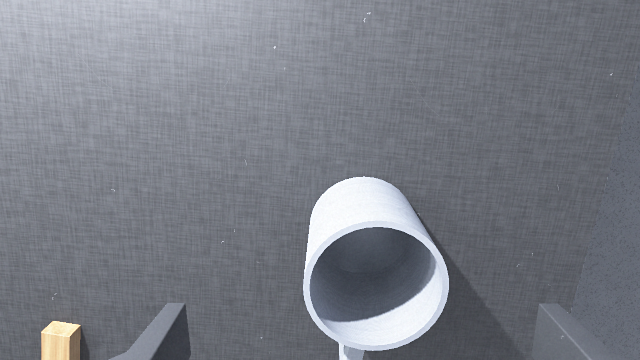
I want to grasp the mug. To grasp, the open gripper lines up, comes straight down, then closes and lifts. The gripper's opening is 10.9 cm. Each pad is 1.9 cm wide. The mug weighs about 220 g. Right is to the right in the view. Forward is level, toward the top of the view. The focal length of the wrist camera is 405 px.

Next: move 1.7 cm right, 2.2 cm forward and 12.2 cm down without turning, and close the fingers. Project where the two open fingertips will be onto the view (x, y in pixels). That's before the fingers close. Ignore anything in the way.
(281, 169) and (466, 168)

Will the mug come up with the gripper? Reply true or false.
false

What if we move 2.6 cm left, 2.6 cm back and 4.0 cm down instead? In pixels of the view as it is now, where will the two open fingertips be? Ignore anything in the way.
(164, 324) and (418, 324)
